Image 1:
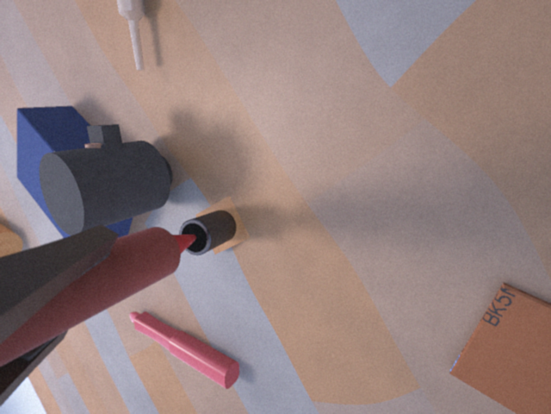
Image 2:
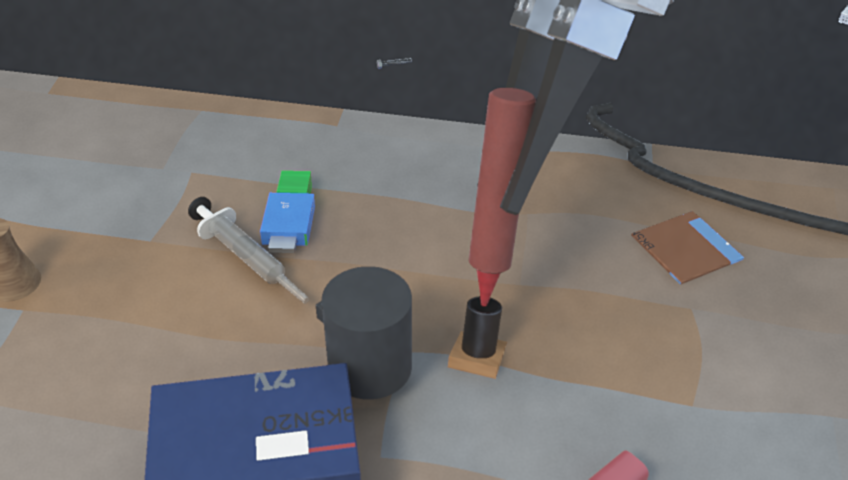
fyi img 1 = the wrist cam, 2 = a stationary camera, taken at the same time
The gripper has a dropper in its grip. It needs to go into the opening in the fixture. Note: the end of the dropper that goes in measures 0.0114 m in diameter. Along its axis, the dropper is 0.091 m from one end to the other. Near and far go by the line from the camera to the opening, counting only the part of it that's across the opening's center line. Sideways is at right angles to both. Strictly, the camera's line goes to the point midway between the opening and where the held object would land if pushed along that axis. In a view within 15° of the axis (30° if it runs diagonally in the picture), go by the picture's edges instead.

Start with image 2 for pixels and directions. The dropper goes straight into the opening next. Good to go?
Yes. It's lined up and straight, so slide it straight in.
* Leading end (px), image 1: x=193, y=237
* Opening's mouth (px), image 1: x=194, y=237
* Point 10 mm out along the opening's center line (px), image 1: x=178, y=244
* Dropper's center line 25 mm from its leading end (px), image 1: x=148, y=256
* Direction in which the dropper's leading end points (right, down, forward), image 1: [0.35, -0.15, 0.92]
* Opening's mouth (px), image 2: x=484, y=304
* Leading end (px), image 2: x=484, y=304
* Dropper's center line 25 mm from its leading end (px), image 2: x=491, y=251
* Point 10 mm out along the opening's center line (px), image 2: x=487, y=283
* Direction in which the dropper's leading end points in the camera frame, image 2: [-0.09, 0.89, 0.45]
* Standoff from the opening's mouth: 0.2 mm
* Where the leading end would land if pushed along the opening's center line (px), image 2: x=484, y=304
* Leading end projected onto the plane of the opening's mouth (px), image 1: x=193, y=237
